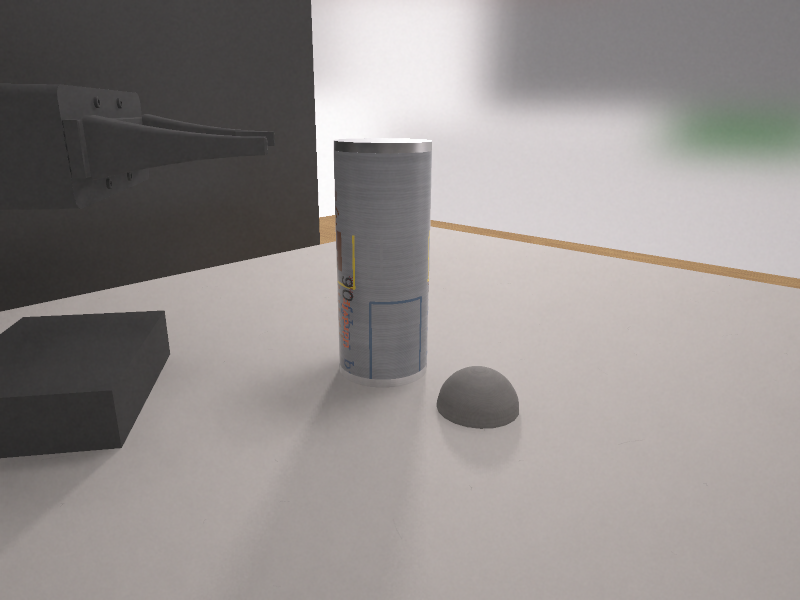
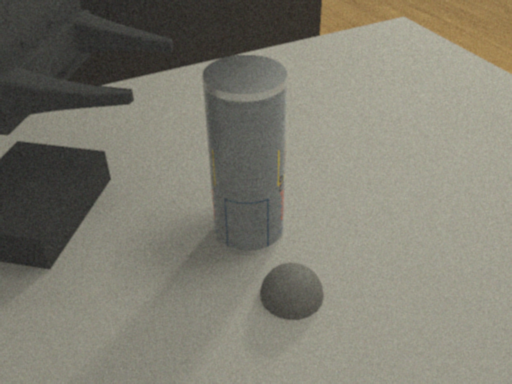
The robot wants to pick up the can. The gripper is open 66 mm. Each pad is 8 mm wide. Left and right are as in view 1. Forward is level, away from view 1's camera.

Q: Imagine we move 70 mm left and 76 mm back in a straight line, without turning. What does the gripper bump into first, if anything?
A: Nothing
